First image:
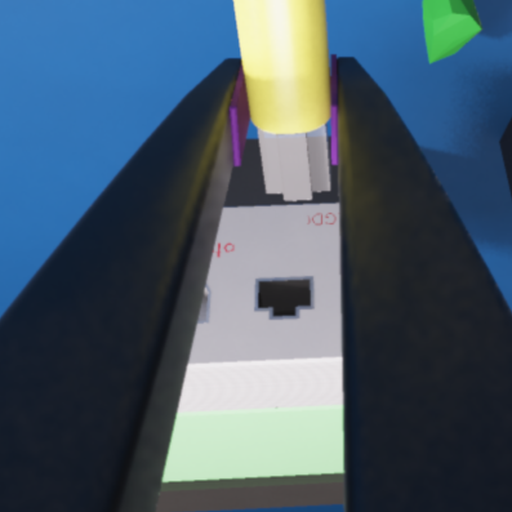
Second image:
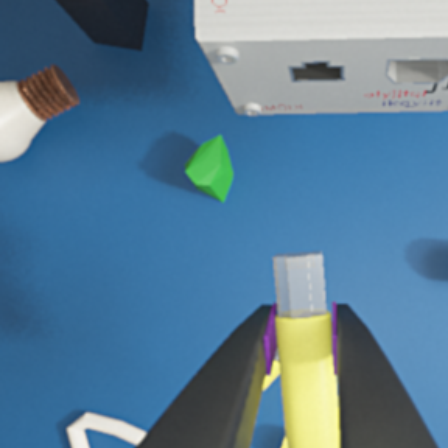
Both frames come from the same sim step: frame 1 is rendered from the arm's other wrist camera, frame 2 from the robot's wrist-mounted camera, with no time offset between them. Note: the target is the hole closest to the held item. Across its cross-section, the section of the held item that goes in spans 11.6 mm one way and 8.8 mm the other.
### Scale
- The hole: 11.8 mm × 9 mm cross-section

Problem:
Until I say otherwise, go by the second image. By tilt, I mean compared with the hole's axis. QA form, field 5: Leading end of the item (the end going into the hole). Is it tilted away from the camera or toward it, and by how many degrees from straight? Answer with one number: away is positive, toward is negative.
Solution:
-14°
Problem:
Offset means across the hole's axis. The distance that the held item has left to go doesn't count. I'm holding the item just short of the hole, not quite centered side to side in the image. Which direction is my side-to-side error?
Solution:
Leftward.
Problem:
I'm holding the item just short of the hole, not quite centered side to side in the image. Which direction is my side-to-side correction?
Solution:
Rightward.
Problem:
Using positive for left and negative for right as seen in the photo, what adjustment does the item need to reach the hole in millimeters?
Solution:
-5.3 mm
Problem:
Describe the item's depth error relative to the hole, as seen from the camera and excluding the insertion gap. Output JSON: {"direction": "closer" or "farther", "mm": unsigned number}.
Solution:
{"direction": "closer", "mm": 0.7}
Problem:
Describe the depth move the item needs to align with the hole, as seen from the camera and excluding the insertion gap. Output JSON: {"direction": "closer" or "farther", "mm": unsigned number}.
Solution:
{"direction": "farther", "mm": 0.7}
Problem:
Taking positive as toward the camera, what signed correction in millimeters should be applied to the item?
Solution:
-0.7 mm
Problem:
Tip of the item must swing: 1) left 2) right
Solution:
2
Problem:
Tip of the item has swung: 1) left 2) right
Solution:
1
